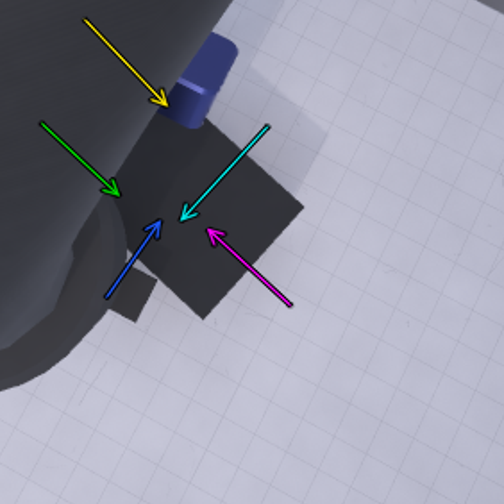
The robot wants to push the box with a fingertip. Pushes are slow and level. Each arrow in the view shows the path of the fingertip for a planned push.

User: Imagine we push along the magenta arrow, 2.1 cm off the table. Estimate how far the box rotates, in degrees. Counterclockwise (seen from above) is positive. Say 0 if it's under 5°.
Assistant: 0
